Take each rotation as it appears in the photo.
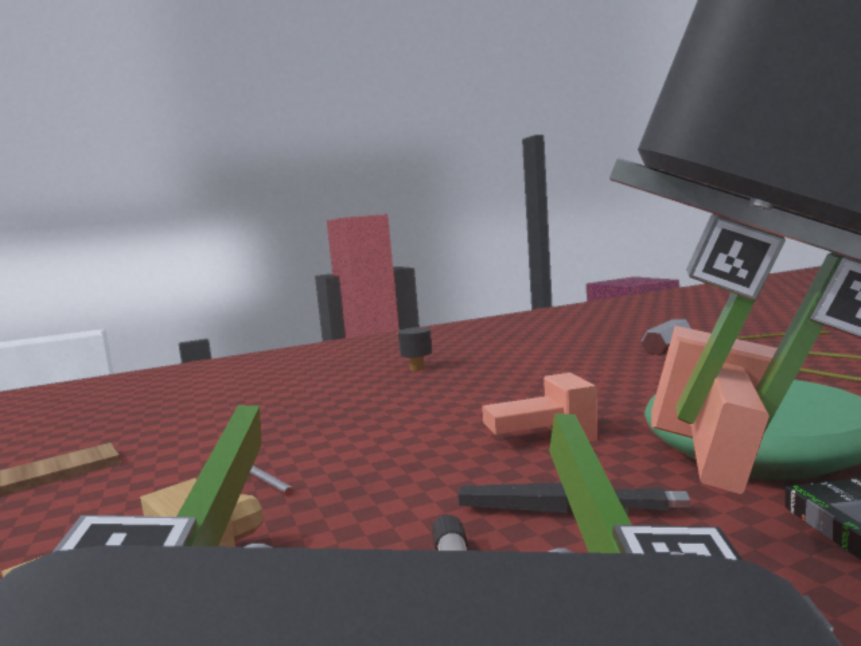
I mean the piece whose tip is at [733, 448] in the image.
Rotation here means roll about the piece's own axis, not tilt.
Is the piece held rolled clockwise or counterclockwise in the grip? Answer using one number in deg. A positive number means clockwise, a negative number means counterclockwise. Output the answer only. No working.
-9
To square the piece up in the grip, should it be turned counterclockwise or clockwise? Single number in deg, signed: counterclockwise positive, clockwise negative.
-9
